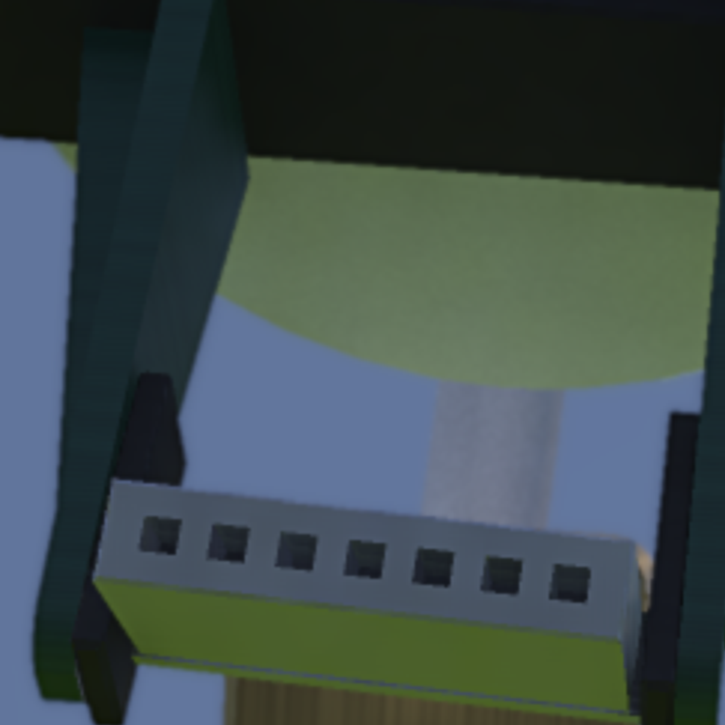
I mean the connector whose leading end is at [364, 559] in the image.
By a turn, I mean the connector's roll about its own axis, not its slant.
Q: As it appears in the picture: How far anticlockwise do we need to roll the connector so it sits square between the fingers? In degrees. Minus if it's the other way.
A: +2.8

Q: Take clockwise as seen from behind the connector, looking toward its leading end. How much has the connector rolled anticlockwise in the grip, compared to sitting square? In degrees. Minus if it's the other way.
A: +2.8

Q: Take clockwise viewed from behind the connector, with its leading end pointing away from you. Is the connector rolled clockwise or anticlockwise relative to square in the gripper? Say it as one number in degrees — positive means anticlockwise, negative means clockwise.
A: +2.8
